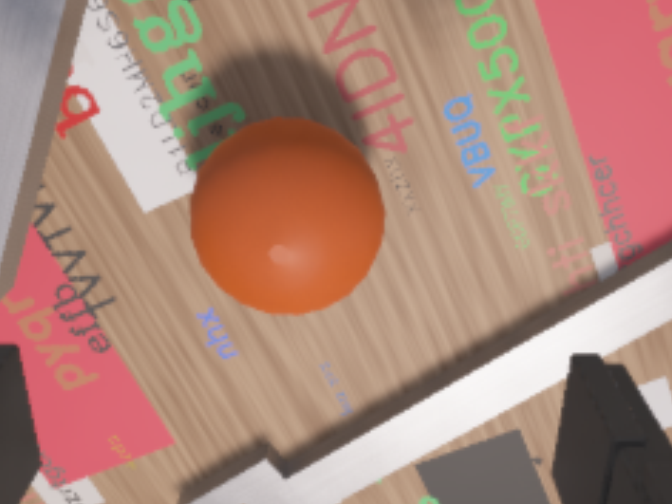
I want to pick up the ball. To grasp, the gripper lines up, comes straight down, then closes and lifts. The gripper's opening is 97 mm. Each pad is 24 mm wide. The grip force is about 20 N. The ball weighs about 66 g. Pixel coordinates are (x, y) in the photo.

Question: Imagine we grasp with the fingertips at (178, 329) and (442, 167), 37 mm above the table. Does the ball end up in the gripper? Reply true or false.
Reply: true
